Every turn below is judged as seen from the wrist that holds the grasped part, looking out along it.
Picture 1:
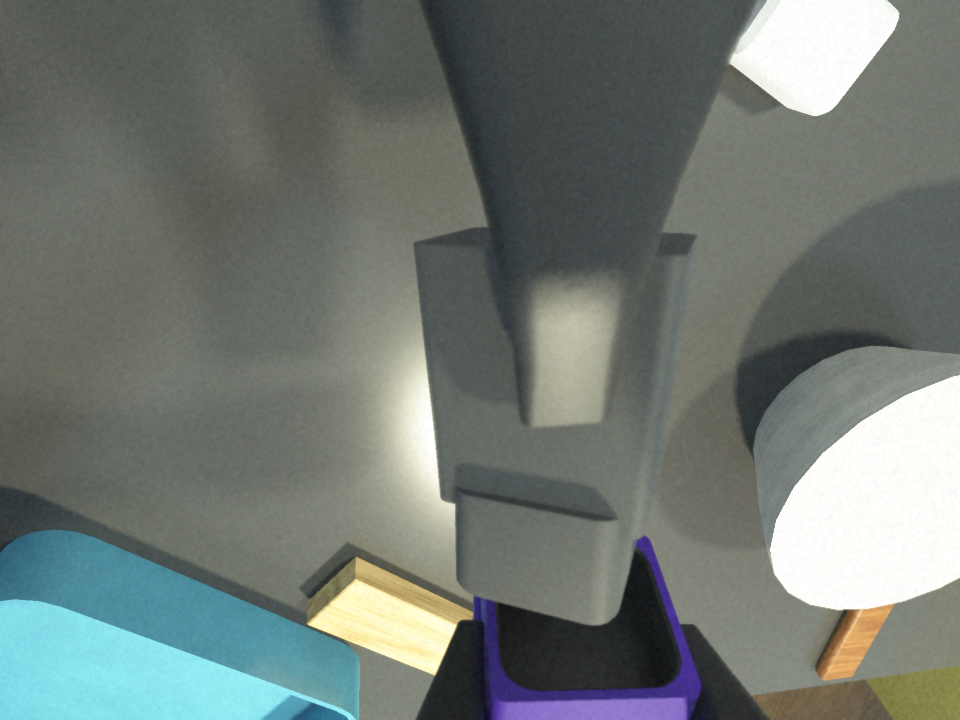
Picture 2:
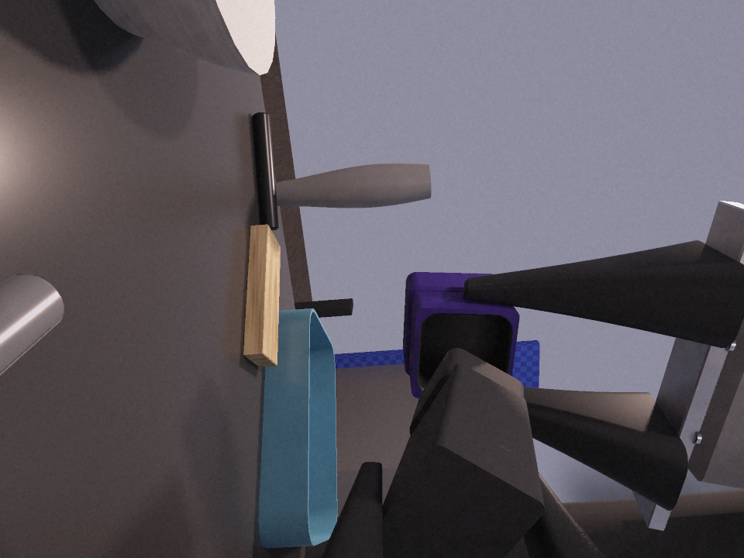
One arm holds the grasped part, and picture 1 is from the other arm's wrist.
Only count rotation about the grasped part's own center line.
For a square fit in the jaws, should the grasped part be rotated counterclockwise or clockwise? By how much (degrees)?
Counterclockwise, 24°
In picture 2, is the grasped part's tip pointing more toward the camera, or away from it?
Away
